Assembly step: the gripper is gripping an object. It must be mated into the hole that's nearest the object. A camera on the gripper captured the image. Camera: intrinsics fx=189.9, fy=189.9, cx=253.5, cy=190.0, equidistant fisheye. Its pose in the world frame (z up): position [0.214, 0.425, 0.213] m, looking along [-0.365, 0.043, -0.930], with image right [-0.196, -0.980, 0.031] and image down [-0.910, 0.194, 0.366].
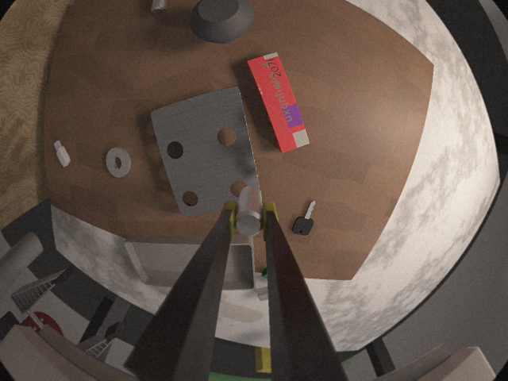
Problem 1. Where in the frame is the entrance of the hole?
(238, 189)

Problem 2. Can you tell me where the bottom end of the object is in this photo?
(250, 195)

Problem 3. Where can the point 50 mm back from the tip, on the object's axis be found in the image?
(248, 221)

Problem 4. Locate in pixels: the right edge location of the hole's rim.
(247, 189)

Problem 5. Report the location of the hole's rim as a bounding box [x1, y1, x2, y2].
[230, 180, 247, 197]

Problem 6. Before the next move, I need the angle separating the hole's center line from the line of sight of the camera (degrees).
21°

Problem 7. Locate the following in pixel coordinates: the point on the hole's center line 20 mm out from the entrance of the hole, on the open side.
(238, 196)

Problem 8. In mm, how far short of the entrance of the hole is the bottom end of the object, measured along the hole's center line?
Unclear at this size: probably 34 to 56 mm. A closer look would settle it.

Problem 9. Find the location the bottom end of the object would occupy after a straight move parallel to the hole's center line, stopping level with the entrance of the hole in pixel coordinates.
(250, 181)

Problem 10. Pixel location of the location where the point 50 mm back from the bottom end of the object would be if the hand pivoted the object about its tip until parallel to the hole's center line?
(251, 225)

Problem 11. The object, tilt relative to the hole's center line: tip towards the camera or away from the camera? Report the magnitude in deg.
Away, 3°

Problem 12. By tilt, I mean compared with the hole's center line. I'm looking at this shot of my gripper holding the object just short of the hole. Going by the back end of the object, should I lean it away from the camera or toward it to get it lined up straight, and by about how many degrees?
Away from the camera, 3°

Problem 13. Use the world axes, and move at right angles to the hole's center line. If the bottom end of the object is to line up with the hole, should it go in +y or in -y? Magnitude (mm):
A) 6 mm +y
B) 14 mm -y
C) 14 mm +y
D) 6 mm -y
C

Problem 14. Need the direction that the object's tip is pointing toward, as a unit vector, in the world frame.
[-0.06, -0.03, -1.00]

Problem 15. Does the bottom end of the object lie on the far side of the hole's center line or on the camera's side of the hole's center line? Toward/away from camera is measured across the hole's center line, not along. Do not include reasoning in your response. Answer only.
Camera's side

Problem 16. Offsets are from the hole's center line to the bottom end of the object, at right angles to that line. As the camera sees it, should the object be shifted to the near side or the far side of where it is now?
the far side

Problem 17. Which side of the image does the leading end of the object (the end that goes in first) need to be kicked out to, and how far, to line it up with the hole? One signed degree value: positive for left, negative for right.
3°

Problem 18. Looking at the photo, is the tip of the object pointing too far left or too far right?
It's pointing too far right.

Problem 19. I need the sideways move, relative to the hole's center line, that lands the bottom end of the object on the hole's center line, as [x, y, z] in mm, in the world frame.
[-5.9, 13.8, 0.0]

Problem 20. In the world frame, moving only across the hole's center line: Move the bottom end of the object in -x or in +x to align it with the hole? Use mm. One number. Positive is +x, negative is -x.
-6

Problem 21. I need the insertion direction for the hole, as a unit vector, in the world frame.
[0.00, 0.00, -1.00]
